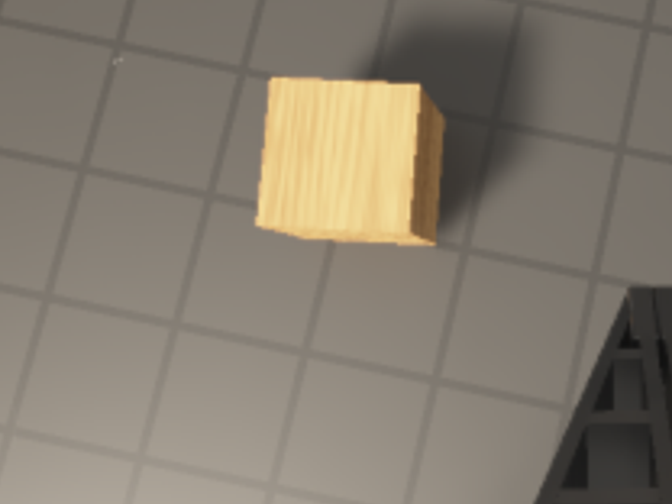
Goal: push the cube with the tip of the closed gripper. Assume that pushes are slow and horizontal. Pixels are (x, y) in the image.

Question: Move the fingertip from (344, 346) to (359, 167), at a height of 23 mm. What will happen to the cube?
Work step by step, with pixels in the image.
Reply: In the image, it goes mostly up.
The center of mass is at (358, 167).
The push's line passes through the center of mass.
Pushing up, through the center of mass, slides it with almost no turn.
Answer: It slides along with almost no turn.
